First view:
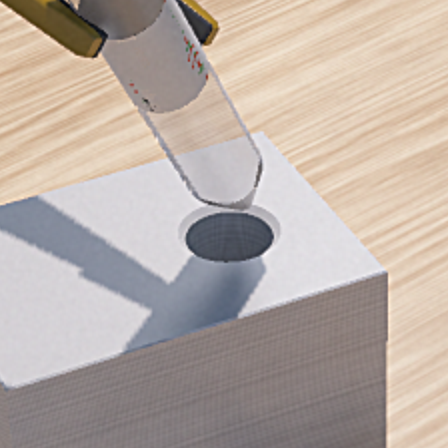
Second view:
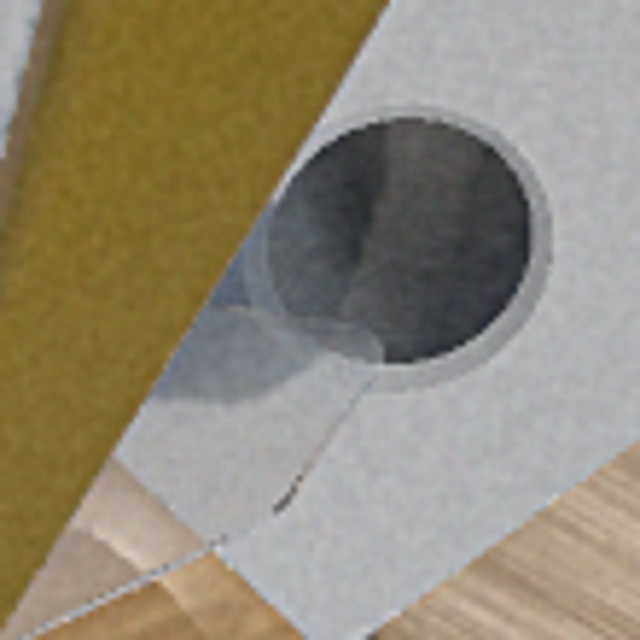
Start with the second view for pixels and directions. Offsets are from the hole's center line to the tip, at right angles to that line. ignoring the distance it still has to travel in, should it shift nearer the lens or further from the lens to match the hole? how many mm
nearer the lens, 3.8 mm
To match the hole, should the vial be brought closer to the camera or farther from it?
Closer
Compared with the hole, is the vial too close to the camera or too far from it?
Too far
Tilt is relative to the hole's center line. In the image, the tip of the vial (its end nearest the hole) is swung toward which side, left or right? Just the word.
right
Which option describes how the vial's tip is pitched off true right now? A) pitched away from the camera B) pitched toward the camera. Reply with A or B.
B
